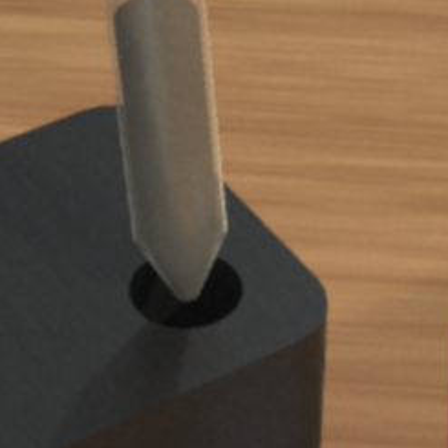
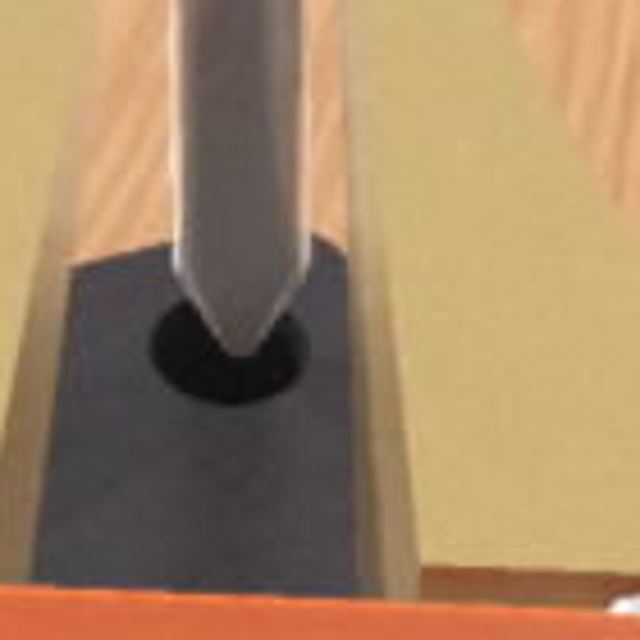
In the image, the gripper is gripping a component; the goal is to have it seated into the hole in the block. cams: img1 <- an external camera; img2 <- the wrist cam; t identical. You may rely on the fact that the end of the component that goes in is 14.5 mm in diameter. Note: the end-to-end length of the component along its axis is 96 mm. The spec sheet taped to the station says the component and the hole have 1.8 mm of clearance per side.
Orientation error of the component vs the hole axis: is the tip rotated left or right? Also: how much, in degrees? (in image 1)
5 degrees right
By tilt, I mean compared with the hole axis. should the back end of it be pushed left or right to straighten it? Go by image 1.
right
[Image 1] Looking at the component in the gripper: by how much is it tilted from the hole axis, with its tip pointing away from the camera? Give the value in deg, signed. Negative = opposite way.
-3
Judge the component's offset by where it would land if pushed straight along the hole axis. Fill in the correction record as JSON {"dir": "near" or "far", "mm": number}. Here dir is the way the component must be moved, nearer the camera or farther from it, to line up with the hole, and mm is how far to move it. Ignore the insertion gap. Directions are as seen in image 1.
{"dir": "far", "mm": 1.3}
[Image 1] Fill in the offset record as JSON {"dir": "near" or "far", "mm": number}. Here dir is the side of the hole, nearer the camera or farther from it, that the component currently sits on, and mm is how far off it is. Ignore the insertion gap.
{"dir": "near", "mm": 1.3}
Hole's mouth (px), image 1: (185, 289)
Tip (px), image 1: (187, 293)
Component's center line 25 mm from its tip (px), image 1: (173, 168)
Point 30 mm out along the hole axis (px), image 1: (185, 143)
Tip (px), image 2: (241, 344)
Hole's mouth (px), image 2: (229, 346)
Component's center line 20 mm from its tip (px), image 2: (241, 208)
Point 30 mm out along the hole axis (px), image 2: (243, 123)
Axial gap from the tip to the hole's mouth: 0.3 mm
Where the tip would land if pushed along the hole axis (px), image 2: (241, 347)
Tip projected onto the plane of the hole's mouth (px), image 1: (187, 294)
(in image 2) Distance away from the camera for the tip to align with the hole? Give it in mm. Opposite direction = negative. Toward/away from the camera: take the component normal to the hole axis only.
-0.1
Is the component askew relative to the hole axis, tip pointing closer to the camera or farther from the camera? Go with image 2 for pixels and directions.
Farther
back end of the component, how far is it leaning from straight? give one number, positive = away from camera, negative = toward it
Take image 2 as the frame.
-4°
